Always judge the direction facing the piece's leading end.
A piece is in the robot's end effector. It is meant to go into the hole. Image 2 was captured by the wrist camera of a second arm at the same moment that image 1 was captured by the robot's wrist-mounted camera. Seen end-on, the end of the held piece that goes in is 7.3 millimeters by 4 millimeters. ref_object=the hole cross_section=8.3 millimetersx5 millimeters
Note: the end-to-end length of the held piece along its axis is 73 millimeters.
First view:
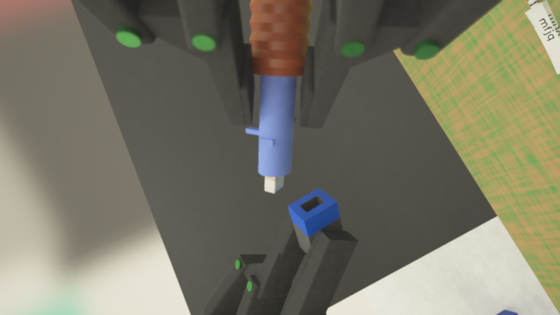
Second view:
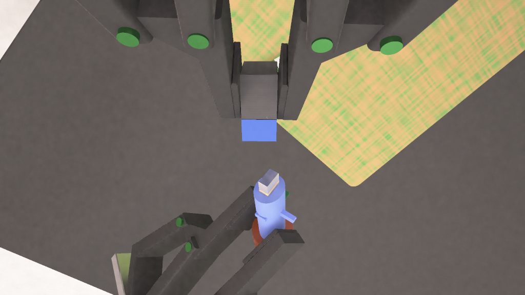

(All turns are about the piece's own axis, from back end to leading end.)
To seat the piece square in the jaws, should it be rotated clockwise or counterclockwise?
Clockwise
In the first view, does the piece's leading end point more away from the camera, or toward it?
Away
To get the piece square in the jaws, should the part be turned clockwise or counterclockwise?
Clockwise
